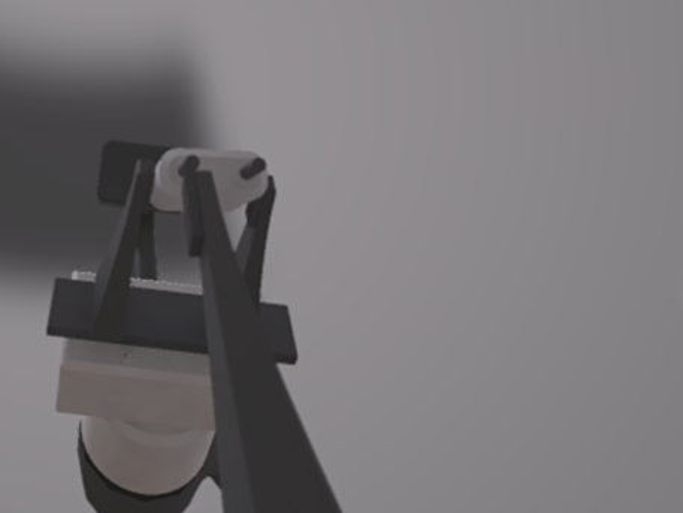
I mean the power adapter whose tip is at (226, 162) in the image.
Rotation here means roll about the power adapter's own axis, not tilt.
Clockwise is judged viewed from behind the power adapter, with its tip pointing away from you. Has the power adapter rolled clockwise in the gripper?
Yes

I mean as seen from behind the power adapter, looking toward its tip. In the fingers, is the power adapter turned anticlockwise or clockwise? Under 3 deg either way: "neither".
Clockwise
